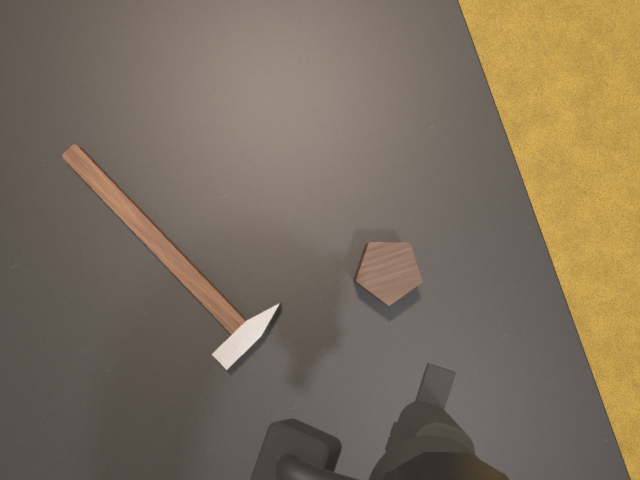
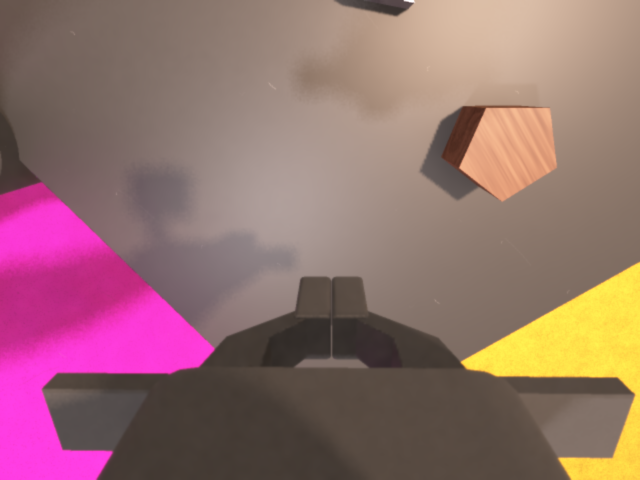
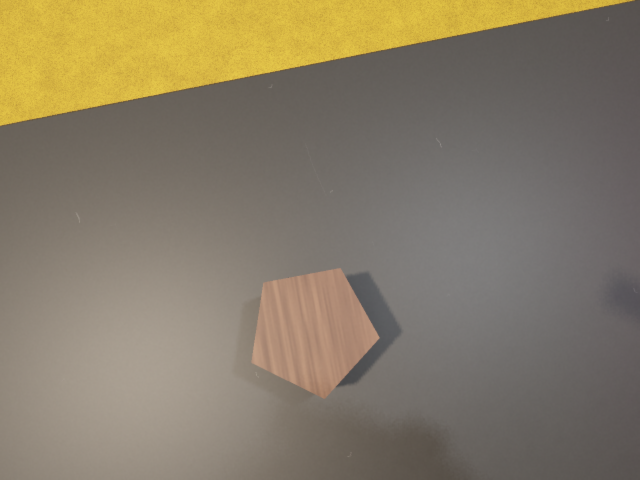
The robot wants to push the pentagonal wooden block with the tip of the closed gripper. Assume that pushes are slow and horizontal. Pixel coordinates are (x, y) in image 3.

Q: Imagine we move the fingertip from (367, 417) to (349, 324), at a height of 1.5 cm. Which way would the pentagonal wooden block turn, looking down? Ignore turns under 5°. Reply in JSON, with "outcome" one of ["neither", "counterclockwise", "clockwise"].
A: {"outcome": "counterclockwise"}

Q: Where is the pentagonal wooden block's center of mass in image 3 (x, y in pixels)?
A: (312, 329)
